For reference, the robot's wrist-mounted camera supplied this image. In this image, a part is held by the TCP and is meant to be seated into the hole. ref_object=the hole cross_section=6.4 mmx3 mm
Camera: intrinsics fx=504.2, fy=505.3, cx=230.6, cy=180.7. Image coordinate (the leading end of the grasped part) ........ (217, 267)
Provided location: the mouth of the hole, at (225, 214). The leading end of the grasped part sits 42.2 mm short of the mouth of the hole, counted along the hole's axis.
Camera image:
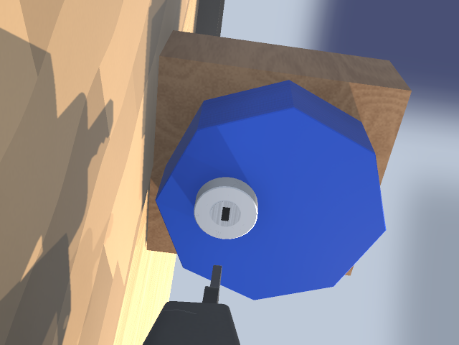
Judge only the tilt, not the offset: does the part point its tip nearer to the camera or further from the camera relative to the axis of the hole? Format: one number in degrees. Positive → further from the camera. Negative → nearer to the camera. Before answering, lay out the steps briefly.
Tip at (217, 267)
10 mm back along its center line: (214, 288)
If it were straight, that would be at (215, 290)
The difference has a component of 1.9 px nearer to the camera
At about 2.56 px/mm, that's 1.9 / 2.56 = 0.7 mm
Its tail end leans asin(0.7 / 10) = 4° that way, so its tip points further from the camera
Answer: 4
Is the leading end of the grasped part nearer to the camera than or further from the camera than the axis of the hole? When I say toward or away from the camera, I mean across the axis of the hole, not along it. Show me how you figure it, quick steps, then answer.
Tip at (217, 267), hole at (225, 214)
Gap along the axis ≈ 42.2 mm
Pushed straight in, it lands at (224, 194)
Its miss has a component of 19.8 px nearer to the camera
Scale that way ≈ 2.17 px/mm
Offset = 19.8 / 2.17 = 9.1 mm
Answer: Nearer
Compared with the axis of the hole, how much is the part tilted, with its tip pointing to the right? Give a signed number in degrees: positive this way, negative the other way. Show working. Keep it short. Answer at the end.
Tip at (217, 267)
10 mm back along its center line: (214, 288)
If it were straight, that would be at (215, 290)
The difference has a component of 0.9 px to the left
At about 3.43 px/mm, that's 0.9 / 3.43 = 0.3 mm
Its tail end leans asin(0.3 / 10) = 2° that way, so its tip points to the right
Answer: 2
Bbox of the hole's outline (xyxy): [220, 206, 230, 221]
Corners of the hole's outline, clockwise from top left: (222, 206), (230, 207), (228, 221), (220, 220)
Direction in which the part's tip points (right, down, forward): [0.06, -0.45, 0.89]
